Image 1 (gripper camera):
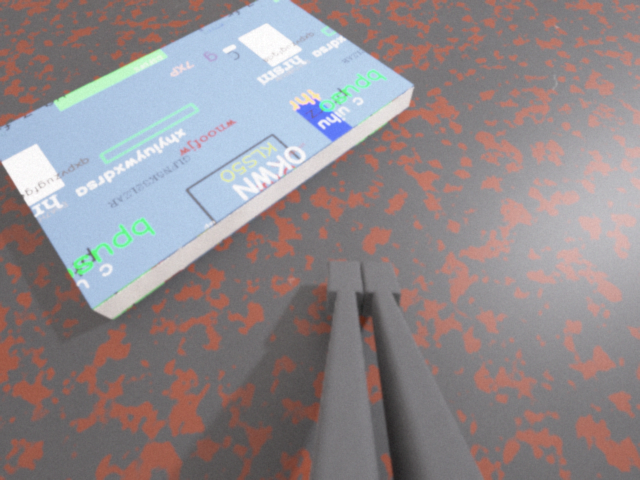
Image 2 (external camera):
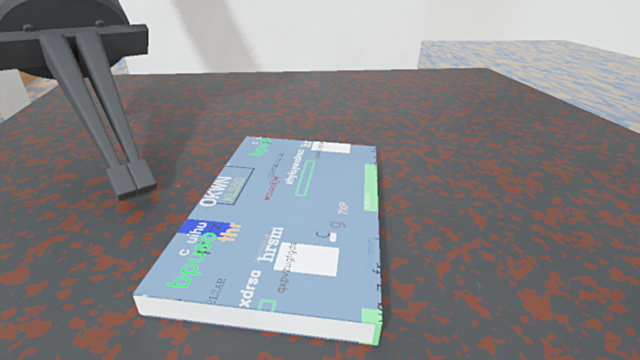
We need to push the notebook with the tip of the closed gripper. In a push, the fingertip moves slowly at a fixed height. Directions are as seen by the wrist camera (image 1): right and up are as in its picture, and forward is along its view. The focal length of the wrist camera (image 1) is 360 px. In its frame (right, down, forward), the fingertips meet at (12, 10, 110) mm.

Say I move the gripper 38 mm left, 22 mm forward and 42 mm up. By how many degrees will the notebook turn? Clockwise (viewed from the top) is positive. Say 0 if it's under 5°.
0
